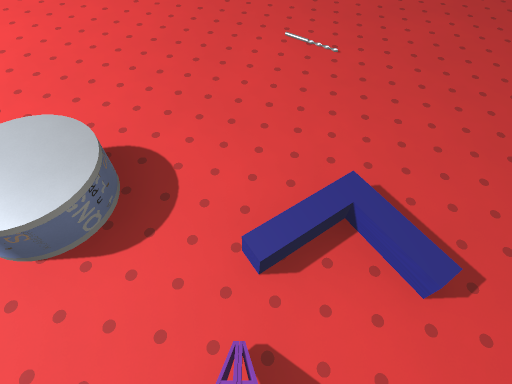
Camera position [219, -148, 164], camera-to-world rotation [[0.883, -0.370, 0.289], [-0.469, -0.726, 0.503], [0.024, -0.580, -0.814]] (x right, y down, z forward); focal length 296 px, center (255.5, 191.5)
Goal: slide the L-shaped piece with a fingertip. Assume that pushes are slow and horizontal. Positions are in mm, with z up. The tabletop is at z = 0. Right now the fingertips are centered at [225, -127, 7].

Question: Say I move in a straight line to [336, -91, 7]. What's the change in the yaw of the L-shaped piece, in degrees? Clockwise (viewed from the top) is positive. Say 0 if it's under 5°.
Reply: 0

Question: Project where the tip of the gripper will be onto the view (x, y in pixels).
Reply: [368, 201]

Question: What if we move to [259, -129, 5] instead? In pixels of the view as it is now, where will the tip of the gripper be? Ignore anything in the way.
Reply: [300, 316]

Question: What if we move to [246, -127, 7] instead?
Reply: [276, 325]

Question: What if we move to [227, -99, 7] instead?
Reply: [218, 292]
